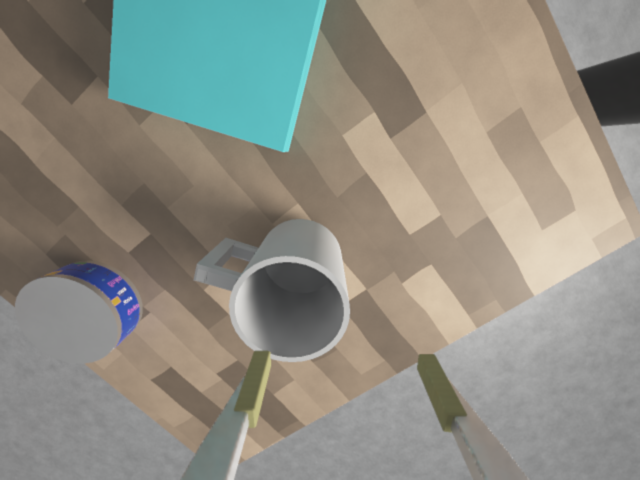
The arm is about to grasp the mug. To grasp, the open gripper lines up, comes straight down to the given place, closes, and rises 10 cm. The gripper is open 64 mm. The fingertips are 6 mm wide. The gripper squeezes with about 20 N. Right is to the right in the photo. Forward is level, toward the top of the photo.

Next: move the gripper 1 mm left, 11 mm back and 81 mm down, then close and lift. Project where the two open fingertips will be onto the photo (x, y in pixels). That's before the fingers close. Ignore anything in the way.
[290, 291] and [379, 292]

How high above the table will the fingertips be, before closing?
56 mm

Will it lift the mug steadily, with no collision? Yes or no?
Yes

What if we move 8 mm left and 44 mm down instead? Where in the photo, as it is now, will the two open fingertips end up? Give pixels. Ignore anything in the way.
[271, 305] and [380, 307]

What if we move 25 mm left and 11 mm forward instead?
[211, 336] and [361, 339]
